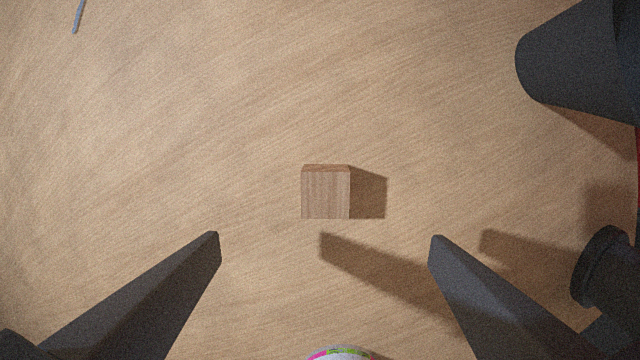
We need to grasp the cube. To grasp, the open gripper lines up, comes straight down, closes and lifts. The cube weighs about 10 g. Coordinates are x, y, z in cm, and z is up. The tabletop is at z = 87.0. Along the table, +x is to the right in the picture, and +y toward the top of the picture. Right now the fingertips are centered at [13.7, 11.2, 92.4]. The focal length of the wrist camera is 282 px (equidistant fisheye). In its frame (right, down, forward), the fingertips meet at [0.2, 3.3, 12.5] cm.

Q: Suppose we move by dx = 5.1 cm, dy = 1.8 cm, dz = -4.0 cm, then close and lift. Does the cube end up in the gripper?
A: No

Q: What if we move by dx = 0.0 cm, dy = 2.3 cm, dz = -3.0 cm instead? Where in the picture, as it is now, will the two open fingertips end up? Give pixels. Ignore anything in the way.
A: [235, 184] and [416, 187]

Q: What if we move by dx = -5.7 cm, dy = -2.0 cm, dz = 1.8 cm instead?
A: [118, 285] and [305, 312]

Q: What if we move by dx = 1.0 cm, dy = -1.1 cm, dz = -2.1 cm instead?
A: [252, 248] and [430, 249]

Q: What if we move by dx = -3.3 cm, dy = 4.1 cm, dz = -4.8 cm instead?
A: [193, 149] and [353, 149]

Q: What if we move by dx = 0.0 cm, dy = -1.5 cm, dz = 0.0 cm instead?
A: [224, 274] and [424, 277]

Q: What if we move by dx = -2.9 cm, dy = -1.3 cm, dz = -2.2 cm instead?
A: [190, 247] and [362, 255]

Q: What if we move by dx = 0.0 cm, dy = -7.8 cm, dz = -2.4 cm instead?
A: [250, 332] and [398, 335]
